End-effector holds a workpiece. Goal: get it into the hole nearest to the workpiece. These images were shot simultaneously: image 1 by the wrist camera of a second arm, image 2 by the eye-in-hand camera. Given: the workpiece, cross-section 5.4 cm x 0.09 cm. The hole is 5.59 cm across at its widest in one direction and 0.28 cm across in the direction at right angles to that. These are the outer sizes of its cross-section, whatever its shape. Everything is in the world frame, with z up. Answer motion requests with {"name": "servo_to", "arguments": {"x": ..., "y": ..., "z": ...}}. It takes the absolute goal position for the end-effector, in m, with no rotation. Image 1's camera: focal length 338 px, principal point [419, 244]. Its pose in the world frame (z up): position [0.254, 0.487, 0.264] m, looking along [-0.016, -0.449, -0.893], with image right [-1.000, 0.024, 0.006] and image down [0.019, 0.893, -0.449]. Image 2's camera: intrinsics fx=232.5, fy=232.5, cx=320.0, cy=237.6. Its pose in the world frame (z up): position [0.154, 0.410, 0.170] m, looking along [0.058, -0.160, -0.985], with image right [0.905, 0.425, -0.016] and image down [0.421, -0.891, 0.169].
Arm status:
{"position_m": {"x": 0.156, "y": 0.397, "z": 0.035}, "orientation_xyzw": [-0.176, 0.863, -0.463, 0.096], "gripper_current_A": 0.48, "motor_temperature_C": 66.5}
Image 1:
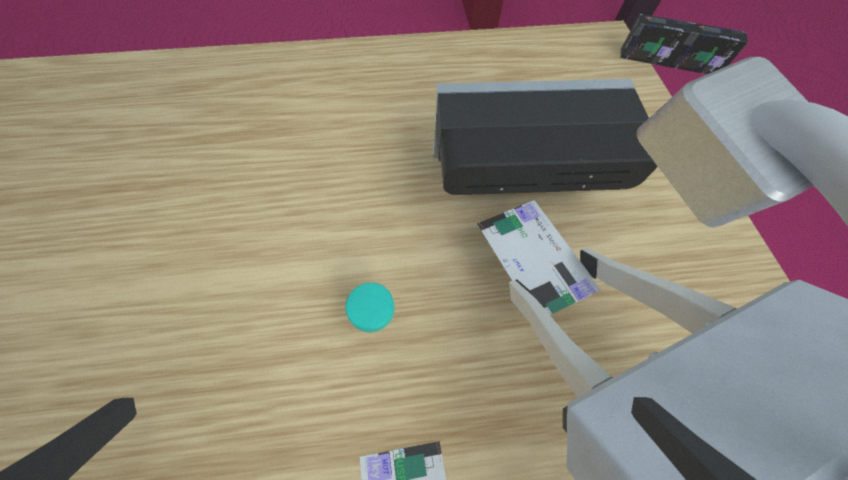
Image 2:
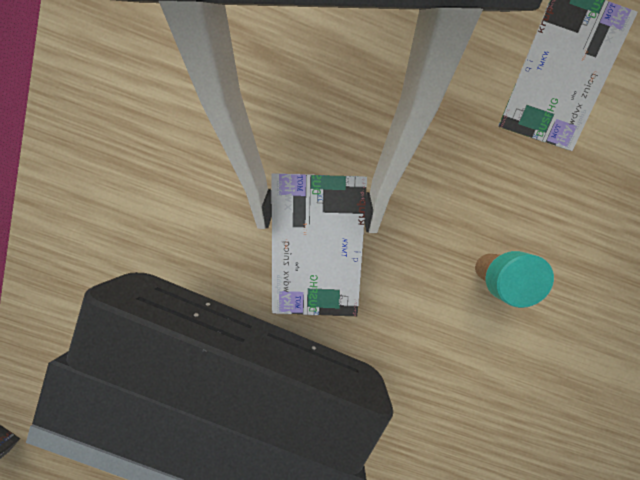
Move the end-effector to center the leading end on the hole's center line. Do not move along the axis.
{"name": "servo_to", "arguments": {"x": 0.161, "y": 0.397, "z": 0.054}}

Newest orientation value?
[-0.176, 0.863, -0.463, 0.096]

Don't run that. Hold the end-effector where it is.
{"name": "servo_to", "arguments": {"x": 0.156, "y": 0.397, "z": 0.035}}
